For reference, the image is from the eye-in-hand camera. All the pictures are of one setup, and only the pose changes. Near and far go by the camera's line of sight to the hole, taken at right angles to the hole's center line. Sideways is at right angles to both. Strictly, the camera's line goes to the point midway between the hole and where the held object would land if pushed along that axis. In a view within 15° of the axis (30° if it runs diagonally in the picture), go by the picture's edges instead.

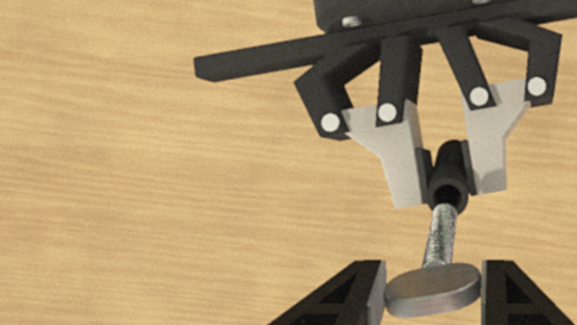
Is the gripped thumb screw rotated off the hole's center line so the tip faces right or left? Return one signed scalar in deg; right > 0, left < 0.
0
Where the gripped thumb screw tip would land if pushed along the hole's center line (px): [447, 198]

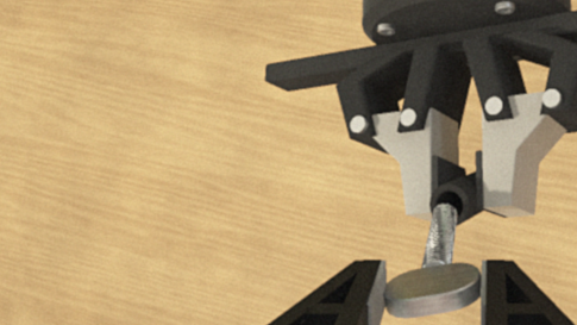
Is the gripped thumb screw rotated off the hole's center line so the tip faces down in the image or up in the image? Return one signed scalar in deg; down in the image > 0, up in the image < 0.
-17
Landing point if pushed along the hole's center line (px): [454, 209]

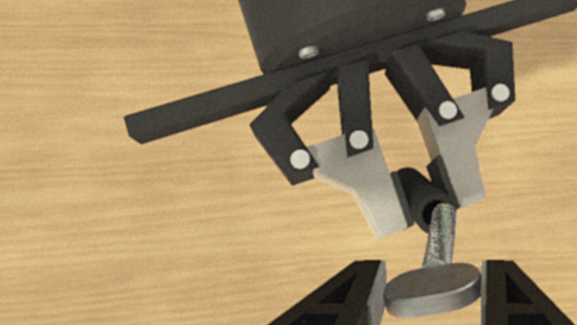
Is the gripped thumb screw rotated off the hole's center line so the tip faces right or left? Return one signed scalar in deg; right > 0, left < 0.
18
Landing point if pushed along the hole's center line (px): [434, 205]
